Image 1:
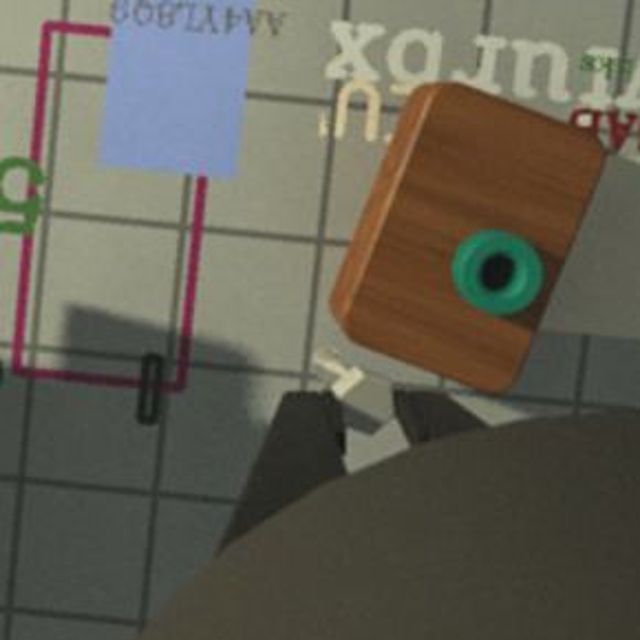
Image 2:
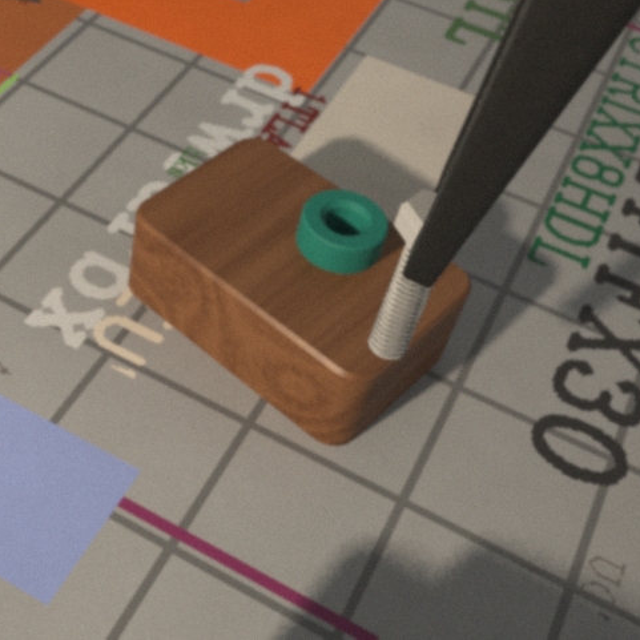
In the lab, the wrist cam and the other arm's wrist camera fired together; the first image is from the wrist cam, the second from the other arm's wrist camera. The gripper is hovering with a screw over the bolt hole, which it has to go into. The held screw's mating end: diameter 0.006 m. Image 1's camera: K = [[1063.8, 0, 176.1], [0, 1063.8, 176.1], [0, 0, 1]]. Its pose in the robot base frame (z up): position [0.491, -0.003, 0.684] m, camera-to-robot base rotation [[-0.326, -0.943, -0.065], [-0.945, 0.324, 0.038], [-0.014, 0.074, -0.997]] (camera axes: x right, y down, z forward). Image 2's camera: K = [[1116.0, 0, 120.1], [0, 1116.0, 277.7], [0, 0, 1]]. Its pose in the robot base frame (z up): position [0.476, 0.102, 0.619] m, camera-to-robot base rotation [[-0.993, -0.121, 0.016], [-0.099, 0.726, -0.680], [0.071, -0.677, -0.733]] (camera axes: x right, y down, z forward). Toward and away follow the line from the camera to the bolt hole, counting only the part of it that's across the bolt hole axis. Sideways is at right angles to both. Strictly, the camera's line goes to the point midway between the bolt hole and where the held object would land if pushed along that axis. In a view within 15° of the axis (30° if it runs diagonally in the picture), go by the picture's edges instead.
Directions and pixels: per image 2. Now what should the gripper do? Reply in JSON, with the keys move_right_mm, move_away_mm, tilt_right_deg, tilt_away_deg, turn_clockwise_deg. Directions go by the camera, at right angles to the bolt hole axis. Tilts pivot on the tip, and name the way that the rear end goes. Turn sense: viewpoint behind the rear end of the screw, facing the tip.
{"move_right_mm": -13.1, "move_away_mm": 35.3, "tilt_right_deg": -1, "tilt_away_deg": -7, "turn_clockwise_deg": 0}
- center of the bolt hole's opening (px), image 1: (502,275)
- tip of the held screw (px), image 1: (326,362)
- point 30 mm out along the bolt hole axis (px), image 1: (555,305)
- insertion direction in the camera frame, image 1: [0.01, -0.07, 1.00]
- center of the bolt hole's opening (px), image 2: (345,217)
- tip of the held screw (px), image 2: (386,346)
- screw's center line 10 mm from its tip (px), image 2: (405,298)
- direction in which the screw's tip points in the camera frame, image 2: [-0.13, 0.75, 0.65]
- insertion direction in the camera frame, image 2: [-0.07, 0.68, 0.73]
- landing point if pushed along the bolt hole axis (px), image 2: (372,382)
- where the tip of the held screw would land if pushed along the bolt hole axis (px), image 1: (320,351)
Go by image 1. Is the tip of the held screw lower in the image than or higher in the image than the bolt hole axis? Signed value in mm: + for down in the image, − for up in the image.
15
